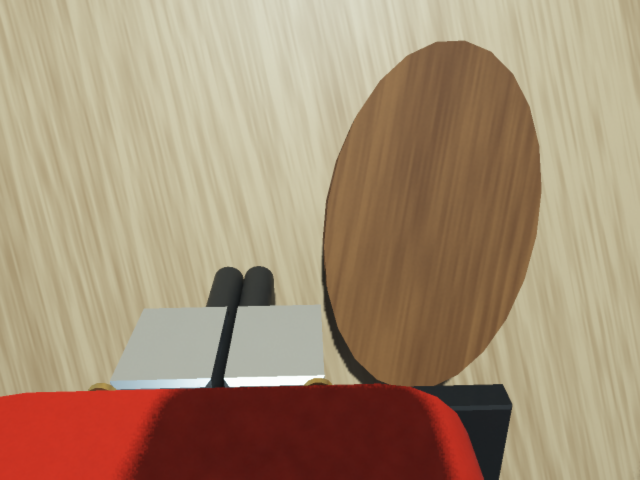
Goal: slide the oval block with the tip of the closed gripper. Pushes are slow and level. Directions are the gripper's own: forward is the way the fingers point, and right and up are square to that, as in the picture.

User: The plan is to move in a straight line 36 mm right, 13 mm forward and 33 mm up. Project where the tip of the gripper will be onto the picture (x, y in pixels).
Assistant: (389, 149)

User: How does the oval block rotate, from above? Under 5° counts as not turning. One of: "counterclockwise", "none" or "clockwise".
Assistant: clockwise

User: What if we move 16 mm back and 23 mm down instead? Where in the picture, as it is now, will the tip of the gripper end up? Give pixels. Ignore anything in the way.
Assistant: (246, 414)

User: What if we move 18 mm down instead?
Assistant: (250, 355)
